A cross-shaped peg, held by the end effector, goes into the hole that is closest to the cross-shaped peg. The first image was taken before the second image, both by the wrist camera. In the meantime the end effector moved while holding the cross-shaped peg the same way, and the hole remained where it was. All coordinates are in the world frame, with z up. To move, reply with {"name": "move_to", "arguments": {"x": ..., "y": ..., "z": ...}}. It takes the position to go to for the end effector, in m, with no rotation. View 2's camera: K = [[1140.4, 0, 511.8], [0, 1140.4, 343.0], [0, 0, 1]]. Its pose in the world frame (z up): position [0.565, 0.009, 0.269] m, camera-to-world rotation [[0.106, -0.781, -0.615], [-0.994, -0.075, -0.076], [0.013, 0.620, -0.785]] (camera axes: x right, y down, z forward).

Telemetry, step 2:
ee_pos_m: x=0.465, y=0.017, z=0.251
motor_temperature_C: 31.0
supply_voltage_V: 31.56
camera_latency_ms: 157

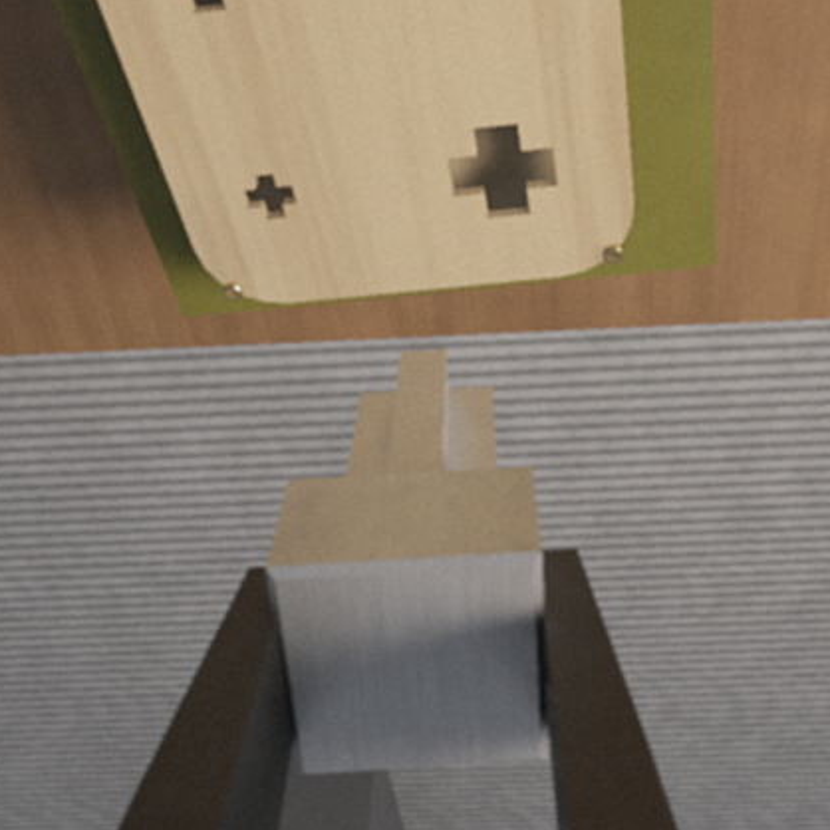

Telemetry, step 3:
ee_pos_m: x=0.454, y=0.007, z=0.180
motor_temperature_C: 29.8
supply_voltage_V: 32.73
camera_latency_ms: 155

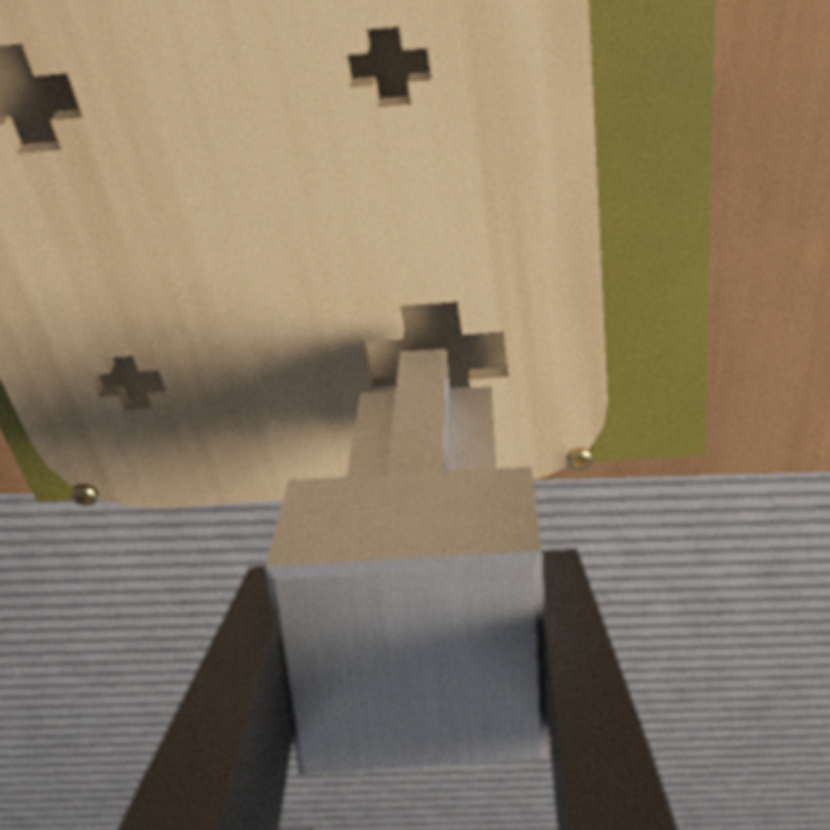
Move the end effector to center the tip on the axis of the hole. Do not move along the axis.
{"name": "move_to", "arguments": {"x": 0.454, "y": 0.006, "z": 0.180}}
